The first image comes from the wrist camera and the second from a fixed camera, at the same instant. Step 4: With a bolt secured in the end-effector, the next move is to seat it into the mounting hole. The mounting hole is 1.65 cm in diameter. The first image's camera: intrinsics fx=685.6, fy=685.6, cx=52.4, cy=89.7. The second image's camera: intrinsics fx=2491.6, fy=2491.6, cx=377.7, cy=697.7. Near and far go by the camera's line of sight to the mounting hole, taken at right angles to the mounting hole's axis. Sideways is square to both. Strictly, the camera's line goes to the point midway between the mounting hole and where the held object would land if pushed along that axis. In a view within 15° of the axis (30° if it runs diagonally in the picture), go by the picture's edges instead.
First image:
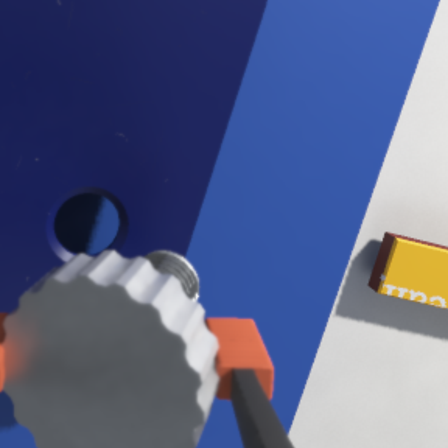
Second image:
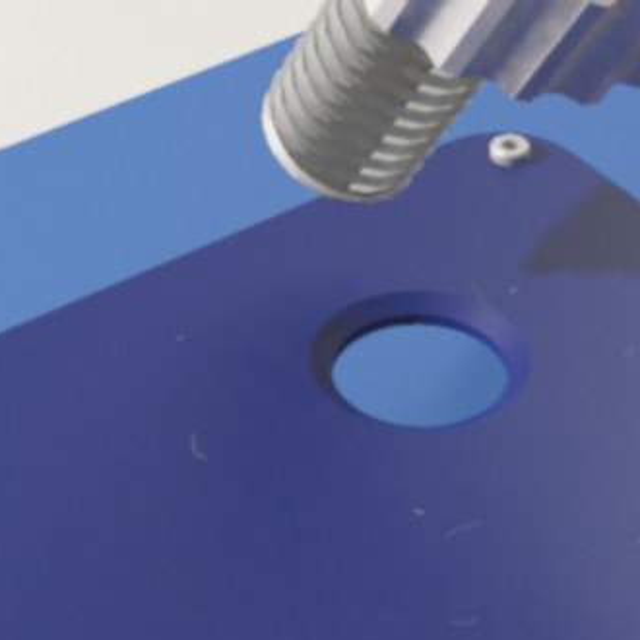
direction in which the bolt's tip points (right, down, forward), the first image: [0.43, -0.13, 0.90]
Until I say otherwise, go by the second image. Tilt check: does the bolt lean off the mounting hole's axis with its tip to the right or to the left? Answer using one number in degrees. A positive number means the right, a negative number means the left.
-24.0
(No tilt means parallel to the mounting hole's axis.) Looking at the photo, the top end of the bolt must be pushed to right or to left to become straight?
left
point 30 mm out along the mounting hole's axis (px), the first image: [106, 275]
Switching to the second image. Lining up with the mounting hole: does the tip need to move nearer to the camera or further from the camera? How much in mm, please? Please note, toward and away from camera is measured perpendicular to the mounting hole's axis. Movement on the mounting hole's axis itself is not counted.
17.9 mm nearer
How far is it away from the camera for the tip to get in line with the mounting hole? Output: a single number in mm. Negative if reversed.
-17.9
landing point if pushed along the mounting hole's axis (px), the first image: [155, 262]
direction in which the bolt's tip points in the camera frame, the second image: [-0.42, 0.39, 0.82]
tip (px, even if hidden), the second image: [336, 137]
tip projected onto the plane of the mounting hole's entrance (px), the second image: [336, 241]
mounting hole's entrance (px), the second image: [420, 357]
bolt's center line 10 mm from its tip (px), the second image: [381, 74]
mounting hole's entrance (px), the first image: [87, 226]
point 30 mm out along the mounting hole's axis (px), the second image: [431, 77]
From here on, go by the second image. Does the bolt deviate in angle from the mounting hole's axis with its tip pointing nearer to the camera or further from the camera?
further
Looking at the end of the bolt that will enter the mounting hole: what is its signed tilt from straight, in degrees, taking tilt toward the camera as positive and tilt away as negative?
-18.0°
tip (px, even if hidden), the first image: [167, 281]
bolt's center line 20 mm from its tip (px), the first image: [140, 318]
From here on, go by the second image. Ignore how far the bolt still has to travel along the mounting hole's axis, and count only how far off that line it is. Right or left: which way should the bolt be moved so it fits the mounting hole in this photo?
right
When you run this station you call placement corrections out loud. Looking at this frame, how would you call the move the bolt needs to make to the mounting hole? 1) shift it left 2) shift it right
2
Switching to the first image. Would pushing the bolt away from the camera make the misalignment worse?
Yes
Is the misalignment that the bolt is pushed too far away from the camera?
Yes
